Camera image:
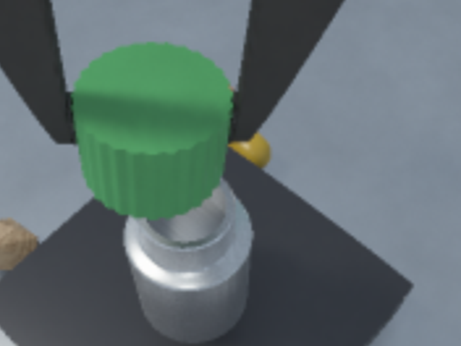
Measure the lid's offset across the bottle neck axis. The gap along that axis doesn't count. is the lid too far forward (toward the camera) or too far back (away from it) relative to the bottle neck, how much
too far forward, 6.5 mm

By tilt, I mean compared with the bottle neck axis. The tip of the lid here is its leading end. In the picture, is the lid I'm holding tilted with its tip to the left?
Yes

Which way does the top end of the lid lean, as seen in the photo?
Right

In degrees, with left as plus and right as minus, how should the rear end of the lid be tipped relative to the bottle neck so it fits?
+6°

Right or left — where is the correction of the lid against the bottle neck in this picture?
Right
